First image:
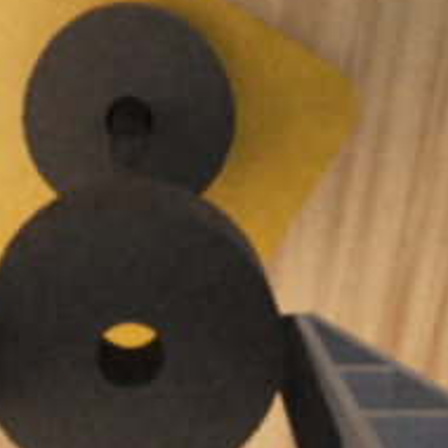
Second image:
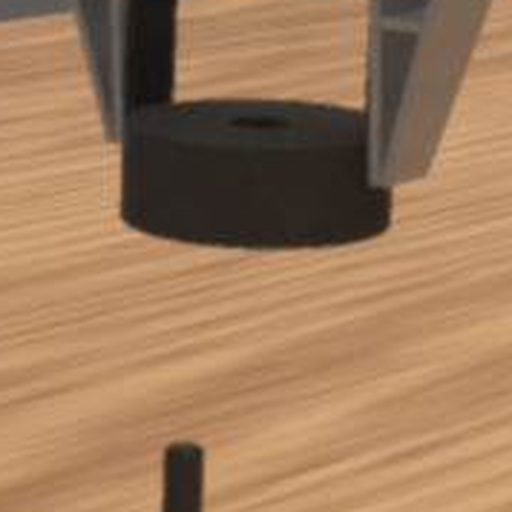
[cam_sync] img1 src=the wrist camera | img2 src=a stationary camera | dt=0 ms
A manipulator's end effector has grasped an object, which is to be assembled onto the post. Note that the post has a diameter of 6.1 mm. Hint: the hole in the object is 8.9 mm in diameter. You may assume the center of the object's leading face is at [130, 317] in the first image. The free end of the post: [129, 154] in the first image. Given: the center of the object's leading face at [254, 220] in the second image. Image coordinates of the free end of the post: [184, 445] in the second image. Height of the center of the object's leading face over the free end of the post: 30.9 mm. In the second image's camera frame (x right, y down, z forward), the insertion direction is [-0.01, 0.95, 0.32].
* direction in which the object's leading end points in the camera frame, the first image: [-0.02, -0.37, 0.93]
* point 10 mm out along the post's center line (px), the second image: [186, 379]
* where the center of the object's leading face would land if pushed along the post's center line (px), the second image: [246, 422]
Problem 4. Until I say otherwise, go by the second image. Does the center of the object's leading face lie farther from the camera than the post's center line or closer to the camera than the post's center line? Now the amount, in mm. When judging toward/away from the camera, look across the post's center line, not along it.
14 mm farther
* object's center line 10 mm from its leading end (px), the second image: [257, 153]
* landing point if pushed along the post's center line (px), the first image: [129, 251]
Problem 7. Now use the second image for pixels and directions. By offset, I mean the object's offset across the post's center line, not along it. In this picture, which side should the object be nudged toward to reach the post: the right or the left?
It should be nudged toward the left.
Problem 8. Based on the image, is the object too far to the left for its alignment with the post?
No
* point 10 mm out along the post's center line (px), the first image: [129, 168]
